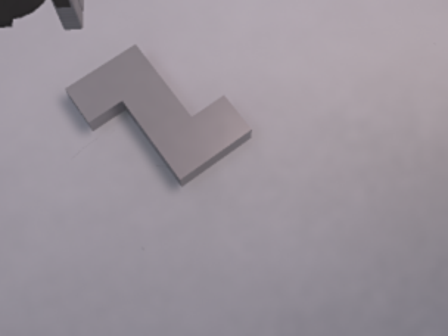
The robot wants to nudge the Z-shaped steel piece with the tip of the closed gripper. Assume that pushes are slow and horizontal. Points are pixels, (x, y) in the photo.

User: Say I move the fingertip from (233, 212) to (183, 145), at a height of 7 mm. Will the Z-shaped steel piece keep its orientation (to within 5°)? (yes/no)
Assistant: yes
